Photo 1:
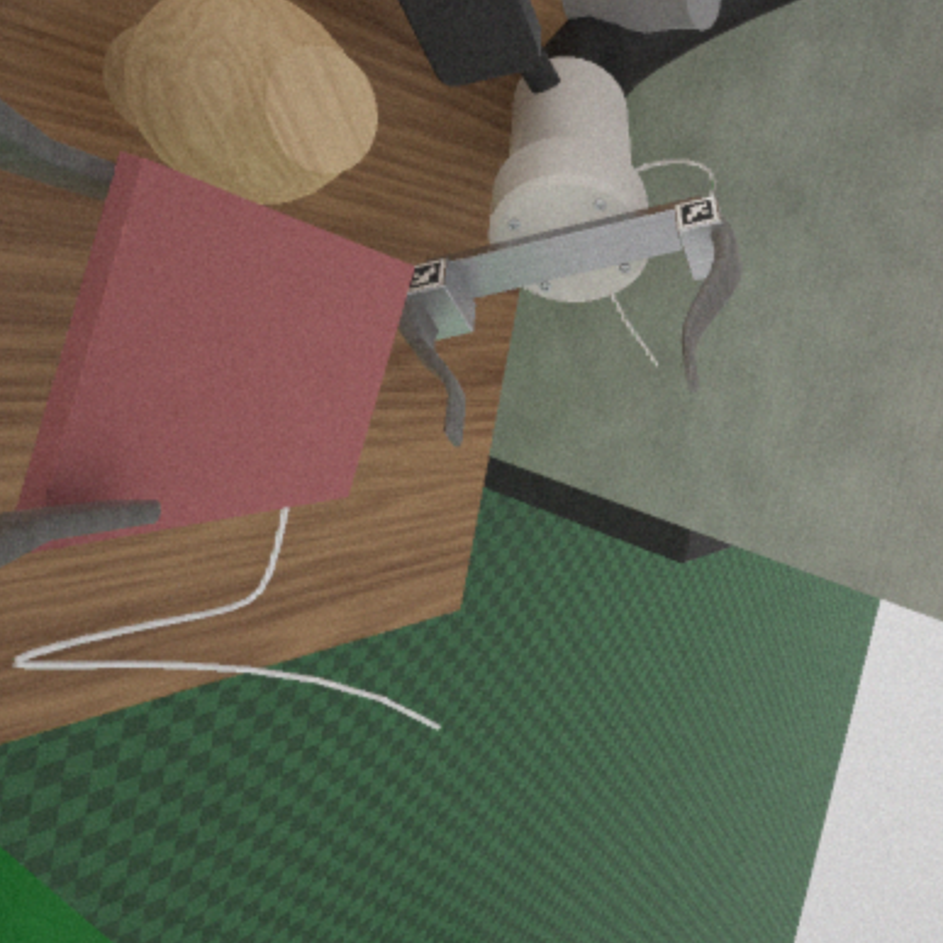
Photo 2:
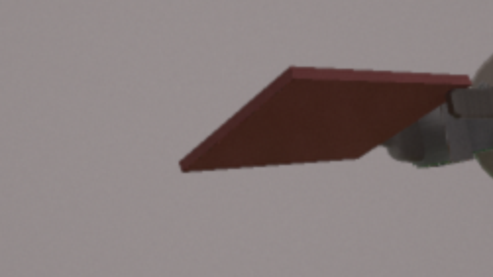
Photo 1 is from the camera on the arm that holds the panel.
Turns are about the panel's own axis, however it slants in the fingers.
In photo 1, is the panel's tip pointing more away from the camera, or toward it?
Away
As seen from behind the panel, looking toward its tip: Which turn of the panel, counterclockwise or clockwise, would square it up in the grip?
Counterclockwise
